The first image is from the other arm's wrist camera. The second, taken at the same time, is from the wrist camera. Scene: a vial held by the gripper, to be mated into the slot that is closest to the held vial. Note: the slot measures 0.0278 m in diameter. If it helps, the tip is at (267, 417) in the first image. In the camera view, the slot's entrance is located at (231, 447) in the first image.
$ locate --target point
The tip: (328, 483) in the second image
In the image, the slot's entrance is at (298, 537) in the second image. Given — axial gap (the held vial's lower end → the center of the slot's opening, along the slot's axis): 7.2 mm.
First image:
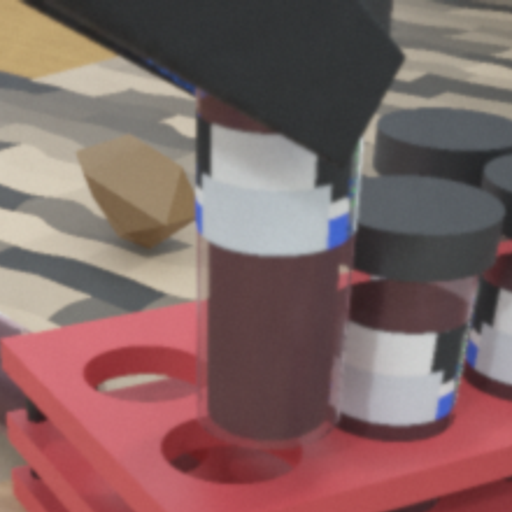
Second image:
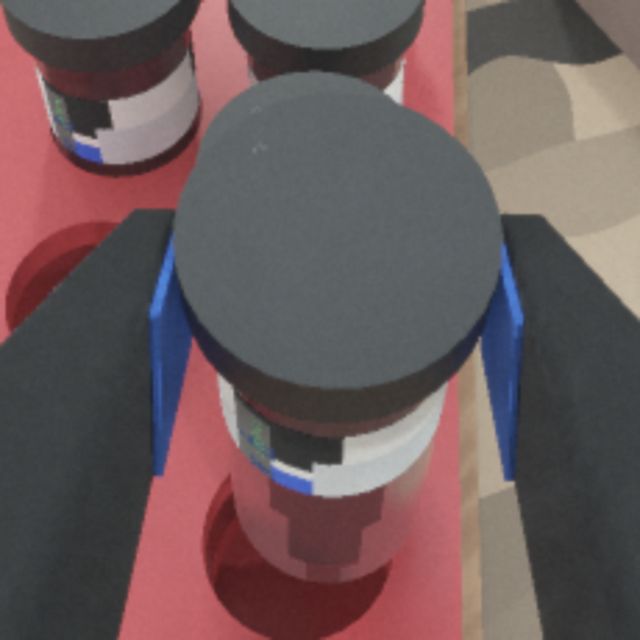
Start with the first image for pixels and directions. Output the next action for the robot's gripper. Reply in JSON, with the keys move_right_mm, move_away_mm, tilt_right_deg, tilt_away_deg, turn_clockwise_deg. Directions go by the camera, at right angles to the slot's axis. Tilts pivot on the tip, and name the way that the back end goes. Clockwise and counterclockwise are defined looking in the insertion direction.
{"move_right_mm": -6.5, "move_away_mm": 0.6, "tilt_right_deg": 1, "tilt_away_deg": 2, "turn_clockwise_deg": 0}
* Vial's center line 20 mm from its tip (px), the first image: (271, 316)
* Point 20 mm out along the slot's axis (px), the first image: (236, 350)
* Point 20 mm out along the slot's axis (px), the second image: (296, 485)
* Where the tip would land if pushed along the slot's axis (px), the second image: (328, 502)
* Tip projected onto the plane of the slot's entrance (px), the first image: (265, 451)

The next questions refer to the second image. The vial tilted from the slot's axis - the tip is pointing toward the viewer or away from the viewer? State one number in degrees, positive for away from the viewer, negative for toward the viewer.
2.2

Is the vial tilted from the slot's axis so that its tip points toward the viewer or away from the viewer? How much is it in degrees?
2.2° away

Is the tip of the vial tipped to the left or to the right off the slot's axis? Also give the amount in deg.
0.6° left

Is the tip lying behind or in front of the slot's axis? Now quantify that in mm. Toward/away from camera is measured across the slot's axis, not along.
5 mm behind

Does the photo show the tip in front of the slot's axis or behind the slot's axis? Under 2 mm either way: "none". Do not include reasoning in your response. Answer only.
Behind
